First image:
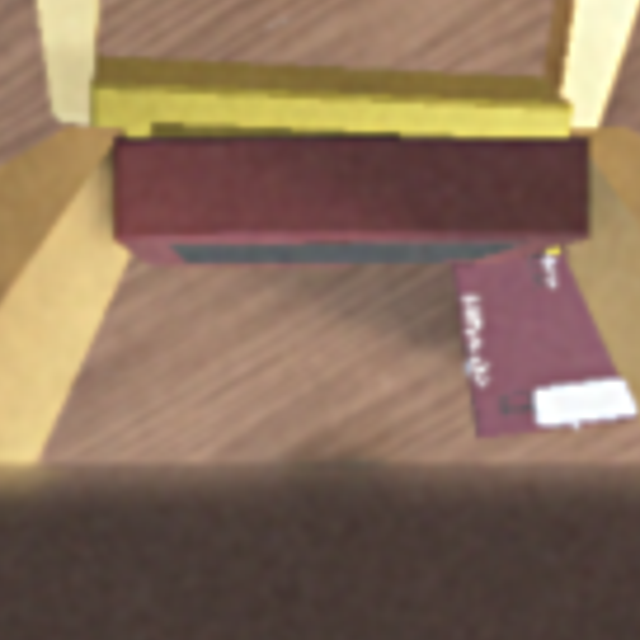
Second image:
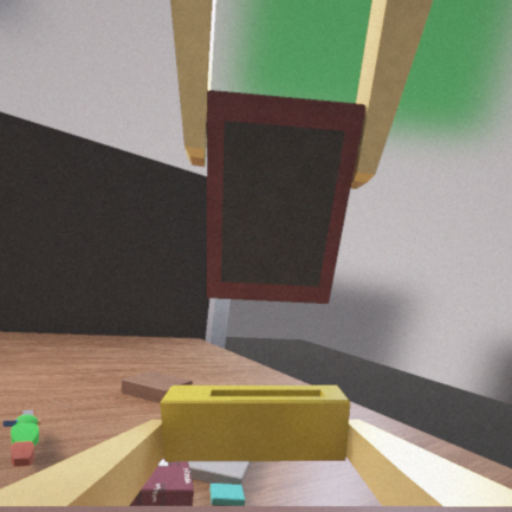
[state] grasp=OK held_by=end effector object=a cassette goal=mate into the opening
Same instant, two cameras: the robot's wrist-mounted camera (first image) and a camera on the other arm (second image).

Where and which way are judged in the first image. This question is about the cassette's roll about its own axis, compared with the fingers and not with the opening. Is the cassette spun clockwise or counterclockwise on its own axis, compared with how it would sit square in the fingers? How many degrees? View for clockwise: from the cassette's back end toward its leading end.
1 deg counterclockwise

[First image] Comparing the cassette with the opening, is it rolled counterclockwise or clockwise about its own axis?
Counterclockwise

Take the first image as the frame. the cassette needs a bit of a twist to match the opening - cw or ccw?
cw

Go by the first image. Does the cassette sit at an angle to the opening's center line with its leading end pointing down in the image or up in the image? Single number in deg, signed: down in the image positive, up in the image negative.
19

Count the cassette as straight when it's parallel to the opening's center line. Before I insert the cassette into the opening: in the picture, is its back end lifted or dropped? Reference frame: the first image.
Lifted

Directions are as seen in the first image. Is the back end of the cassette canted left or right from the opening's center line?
Left

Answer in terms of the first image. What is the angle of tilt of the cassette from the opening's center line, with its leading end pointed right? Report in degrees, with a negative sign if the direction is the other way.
2
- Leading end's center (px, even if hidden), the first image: (325, 227)
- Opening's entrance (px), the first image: (301, 163)
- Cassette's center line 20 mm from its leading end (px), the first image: (336, 212)
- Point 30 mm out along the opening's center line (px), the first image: (326, 231)
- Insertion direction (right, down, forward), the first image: [-0.11, -0.22, 0.97]
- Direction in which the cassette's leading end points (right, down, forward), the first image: [-0.07, 0.10, 0.99]
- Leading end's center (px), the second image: (267, 296)
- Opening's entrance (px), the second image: (266, 392)
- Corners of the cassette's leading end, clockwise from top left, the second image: (209, 289), (322, 295), (327, 304), (208, 298)
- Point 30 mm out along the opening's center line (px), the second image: (268, 291)
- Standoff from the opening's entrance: 28.6 mm
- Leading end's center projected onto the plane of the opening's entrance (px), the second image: (266, 392)
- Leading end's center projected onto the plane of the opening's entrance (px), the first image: (302, 163)

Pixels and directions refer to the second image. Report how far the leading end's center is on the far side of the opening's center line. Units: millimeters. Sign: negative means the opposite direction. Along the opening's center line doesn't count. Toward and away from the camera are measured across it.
0.0
